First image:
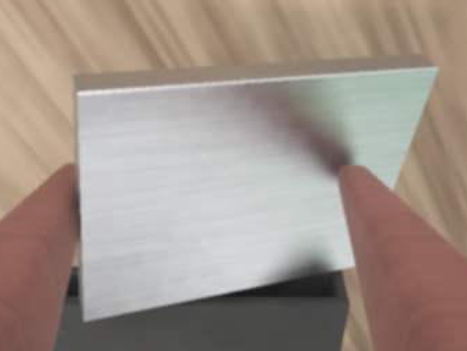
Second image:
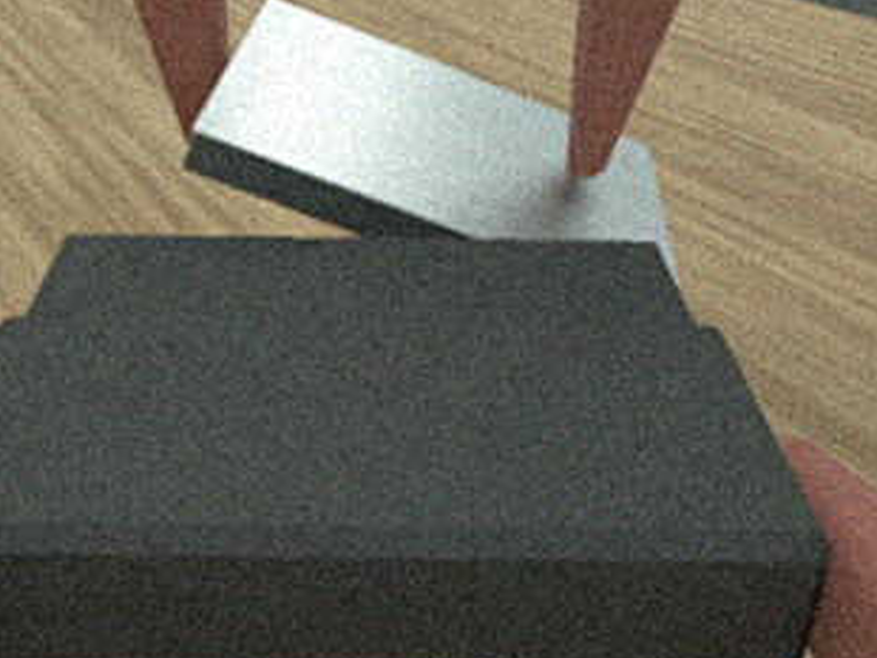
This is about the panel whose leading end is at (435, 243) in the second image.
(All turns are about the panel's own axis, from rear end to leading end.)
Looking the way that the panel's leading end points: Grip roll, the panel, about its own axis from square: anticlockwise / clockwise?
Anticlockwise

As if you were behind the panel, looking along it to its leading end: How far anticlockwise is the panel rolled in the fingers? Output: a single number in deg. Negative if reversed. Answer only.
+19

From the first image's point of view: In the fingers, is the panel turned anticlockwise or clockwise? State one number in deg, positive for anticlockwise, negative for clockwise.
+19
